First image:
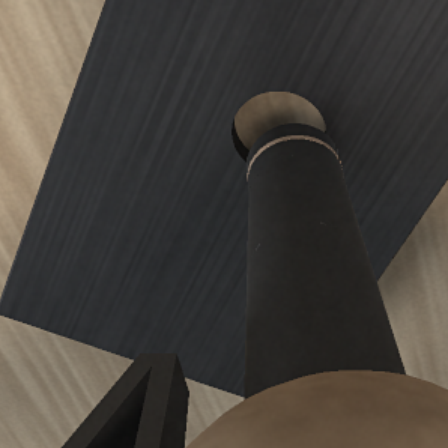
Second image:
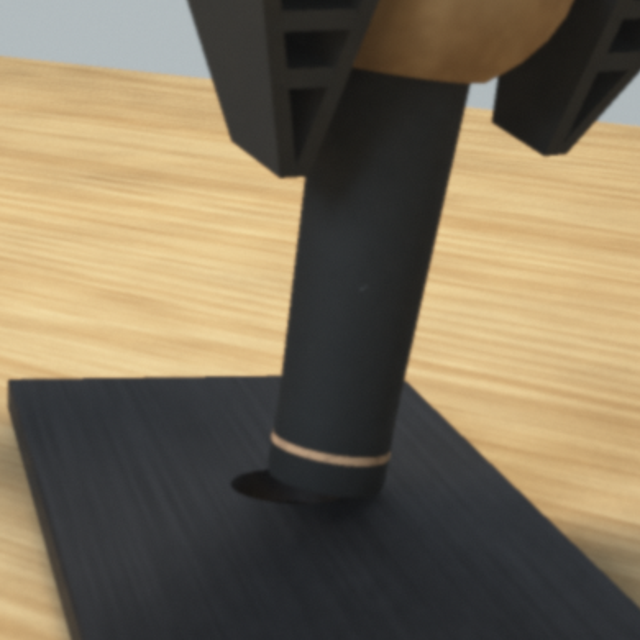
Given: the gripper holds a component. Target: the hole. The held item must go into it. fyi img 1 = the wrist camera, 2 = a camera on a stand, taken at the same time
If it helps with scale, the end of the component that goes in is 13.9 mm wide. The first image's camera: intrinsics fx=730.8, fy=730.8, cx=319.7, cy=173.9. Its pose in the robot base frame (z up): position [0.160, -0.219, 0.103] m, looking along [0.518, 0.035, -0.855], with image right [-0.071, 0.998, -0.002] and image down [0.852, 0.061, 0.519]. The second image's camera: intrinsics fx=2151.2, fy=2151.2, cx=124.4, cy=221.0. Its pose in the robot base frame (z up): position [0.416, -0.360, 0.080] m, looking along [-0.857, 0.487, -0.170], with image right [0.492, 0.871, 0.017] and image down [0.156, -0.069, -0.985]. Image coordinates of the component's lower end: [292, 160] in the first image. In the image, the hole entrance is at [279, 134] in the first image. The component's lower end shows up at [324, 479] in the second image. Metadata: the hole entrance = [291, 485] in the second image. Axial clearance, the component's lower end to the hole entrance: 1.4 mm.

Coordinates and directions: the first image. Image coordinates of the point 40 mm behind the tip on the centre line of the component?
[323, 369]
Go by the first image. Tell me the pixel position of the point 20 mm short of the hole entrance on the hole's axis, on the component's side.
[271, 209]
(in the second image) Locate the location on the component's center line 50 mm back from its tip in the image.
[396, 58]
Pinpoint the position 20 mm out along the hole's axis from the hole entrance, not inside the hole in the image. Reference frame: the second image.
[296, 320]
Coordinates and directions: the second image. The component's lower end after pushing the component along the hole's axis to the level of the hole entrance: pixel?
[324, 491]
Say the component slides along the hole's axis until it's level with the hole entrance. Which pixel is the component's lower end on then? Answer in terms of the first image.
[293, 156]
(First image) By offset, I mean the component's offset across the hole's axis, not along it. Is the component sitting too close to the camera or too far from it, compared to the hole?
Too far
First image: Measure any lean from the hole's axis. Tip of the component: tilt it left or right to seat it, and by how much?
Right by 7°
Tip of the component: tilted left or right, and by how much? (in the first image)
Left by 7°
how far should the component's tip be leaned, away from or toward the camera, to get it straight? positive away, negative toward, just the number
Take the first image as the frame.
+3°
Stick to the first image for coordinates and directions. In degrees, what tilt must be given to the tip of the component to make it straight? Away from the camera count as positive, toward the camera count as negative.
+3°
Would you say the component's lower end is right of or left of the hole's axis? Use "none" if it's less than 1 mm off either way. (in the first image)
Right
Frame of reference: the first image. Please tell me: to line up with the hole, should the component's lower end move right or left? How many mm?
Left, 2.4 mm
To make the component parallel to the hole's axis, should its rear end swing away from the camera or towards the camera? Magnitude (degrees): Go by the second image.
Towards, 1°
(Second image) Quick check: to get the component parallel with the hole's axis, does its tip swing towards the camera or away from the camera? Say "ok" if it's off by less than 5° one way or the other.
ok
